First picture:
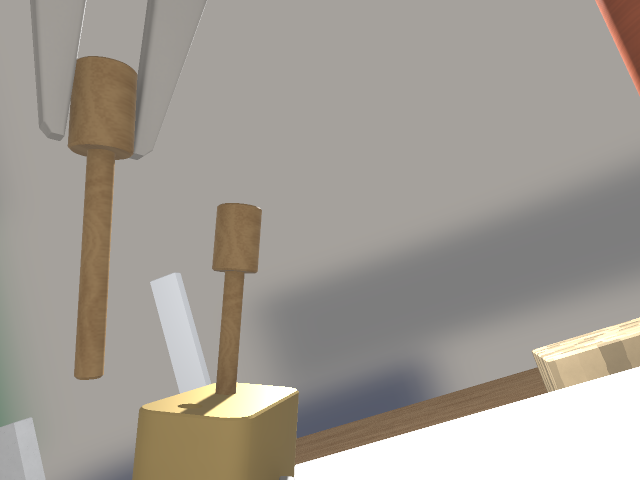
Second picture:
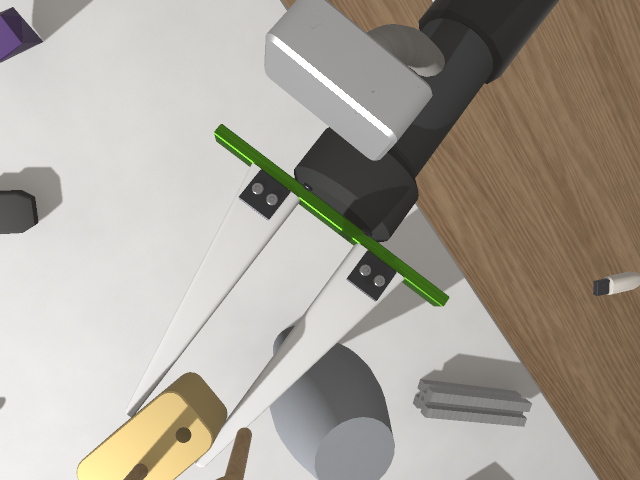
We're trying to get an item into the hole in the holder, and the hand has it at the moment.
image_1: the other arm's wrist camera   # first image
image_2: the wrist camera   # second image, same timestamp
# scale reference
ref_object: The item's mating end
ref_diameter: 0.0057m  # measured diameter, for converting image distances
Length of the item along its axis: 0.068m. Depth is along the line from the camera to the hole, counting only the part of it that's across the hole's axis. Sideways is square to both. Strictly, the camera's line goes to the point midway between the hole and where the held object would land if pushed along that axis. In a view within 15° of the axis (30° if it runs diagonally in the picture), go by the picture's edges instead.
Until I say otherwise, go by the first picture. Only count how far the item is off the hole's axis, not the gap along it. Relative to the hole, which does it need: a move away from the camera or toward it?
away

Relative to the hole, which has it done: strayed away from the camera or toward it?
toward

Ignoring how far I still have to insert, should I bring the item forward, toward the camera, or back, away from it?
I should bring it back.

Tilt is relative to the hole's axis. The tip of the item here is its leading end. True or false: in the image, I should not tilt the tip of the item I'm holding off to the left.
False

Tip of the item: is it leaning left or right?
Right.

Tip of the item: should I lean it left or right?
Left.

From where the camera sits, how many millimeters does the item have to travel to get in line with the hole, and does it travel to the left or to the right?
22.0 mm, to the right

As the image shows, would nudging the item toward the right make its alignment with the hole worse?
No

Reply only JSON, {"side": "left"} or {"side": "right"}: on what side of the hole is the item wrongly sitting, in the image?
{"side": "left"}
